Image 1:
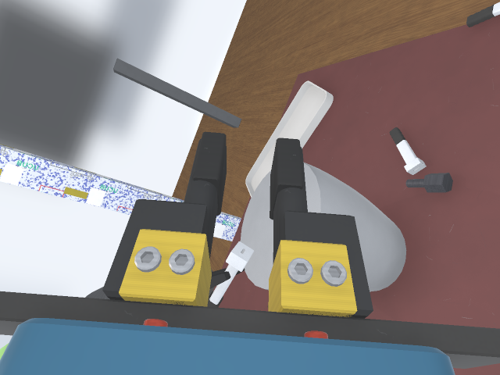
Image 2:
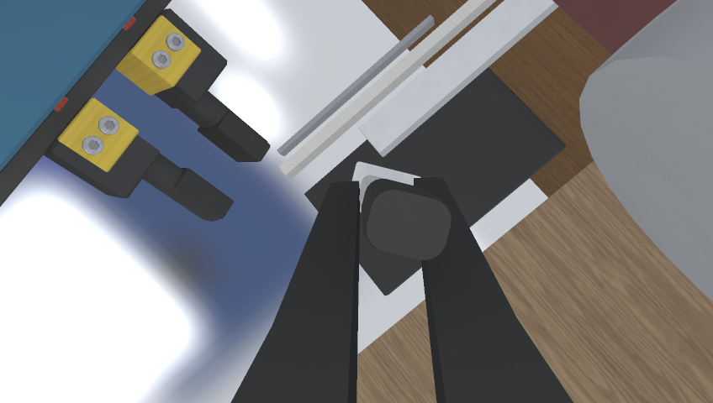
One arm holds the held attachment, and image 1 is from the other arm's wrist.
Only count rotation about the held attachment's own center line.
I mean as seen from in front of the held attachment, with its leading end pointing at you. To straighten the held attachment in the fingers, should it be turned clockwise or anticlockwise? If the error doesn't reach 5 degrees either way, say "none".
Clockwise

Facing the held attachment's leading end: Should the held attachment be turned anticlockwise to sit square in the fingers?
No

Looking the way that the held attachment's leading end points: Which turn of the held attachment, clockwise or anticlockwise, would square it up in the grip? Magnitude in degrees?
Anticlockwise, 17 degrees
